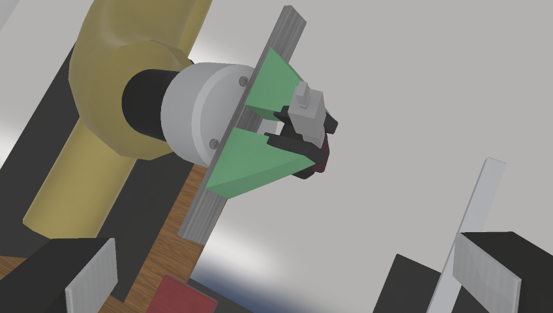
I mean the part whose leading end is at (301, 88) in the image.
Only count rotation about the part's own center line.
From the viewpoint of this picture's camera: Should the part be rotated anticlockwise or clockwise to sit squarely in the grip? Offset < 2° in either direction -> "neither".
clockwise

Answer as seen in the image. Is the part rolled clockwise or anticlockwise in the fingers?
anticlockwise
